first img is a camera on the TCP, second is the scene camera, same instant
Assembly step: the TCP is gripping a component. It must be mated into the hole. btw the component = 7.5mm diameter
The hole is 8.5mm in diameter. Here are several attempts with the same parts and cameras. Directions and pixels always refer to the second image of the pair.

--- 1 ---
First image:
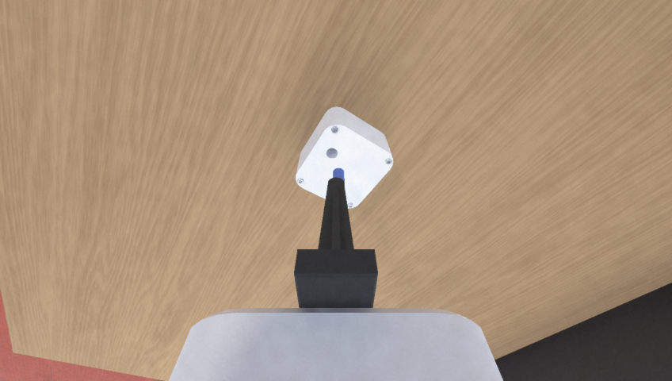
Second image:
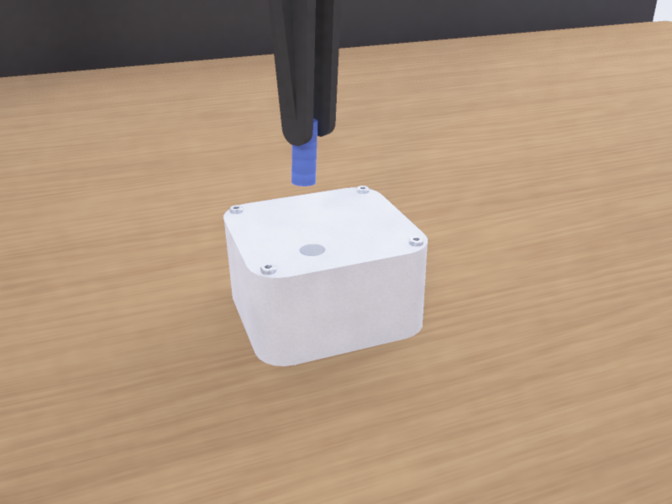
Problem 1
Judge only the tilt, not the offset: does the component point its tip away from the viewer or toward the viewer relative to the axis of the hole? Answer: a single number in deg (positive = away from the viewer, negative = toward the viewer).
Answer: -4

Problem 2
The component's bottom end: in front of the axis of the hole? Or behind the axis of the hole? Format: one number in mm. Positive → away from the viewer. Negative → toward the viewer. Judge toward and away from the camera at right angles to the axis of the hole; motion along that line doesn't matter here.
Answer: +4.5
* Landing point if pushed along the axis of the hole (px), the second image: (306, 243)

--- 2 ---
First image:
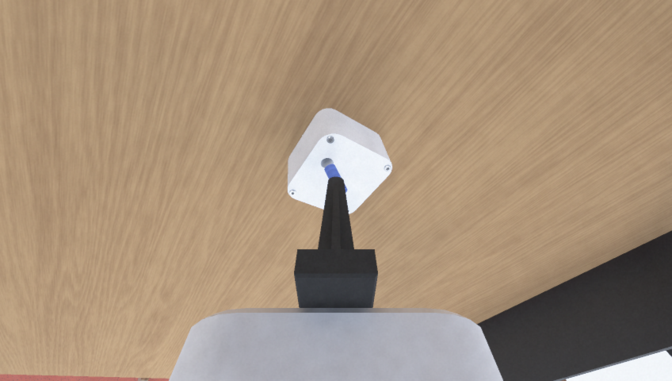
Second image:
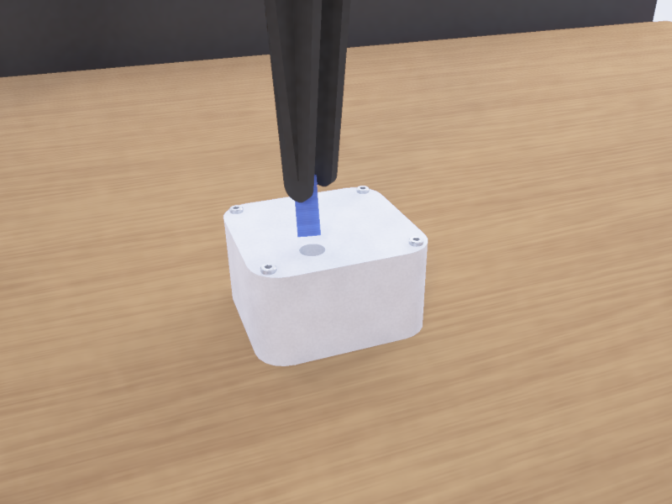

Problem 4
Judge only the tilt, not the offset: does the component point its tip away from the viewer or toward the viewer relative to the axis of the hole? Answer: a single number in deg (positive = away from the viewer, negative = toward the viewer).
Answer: -25

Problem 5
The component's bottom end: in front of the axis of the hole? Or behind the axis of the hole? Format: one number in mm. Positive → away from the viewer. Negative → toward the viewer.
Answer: +1.0
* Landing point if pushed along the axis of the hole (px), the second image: (309, 248)

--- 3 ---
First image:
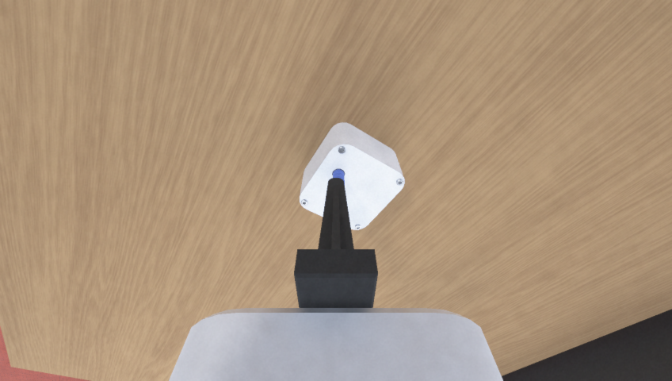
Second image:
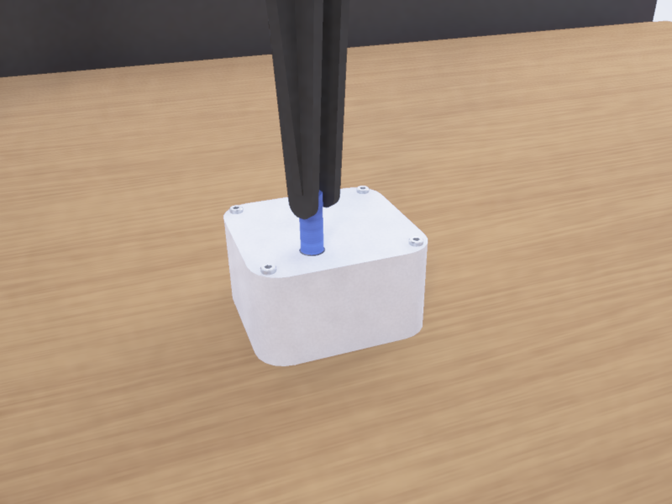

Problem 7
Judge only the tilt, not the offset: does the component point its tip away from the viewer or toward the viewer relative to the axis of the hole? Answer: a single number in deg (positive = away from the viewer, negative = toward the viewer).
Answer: 0

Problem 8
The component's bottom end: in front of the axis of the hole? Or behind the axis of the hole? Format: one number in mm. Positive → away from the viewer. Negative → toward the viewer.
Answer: 0.0
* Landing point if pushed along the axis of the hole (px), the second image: (312, 249)

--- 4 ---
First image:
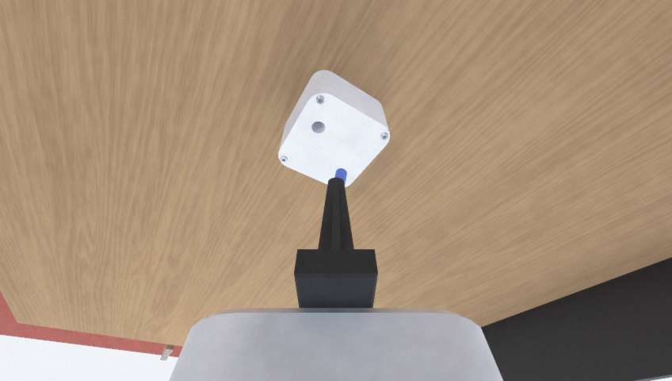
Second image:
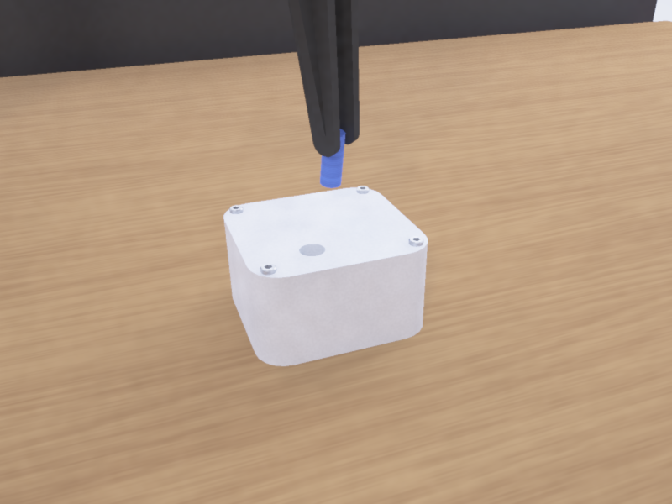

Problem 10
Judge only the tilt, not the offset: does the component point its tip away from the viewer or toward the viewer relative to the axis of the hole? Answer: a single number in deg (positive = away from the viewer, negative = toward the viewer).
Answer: +7

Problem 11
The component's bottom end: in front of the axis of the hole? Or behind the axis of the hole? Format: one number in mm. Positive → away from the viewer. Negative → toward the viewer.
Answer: +30.0
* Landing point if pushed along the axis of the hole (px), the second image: (331, 210)

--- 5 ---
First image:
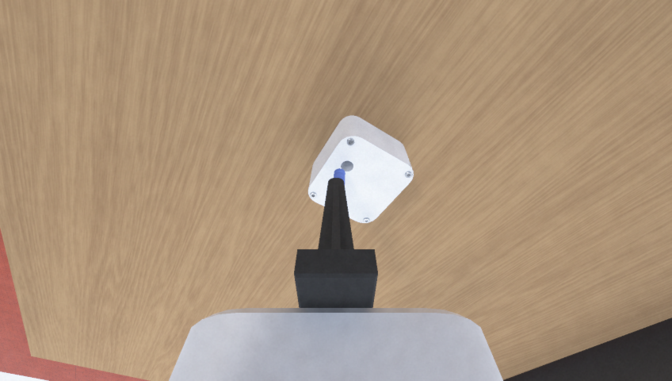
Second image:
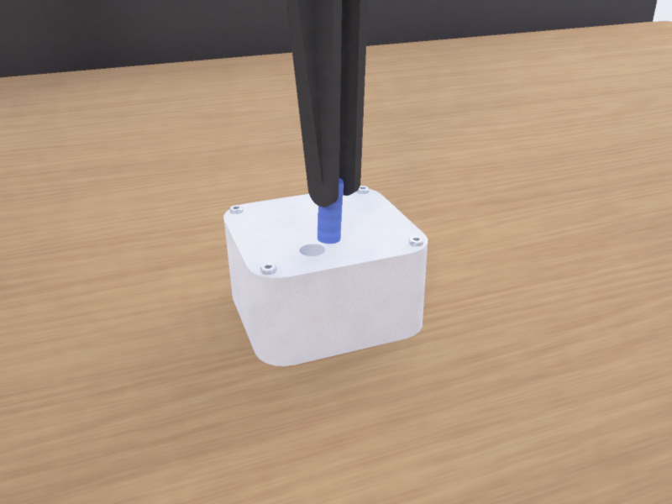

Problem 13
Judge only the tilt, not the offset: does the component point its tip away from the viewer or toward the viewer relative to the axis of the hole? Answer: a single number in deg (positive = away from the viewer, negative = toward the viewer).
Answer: -2

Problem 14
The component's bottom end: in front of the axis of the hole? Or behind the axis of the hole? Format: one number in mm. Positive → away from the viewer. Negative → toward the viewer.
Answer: -1.4
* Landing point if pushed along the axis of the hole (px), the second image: (329, 251)
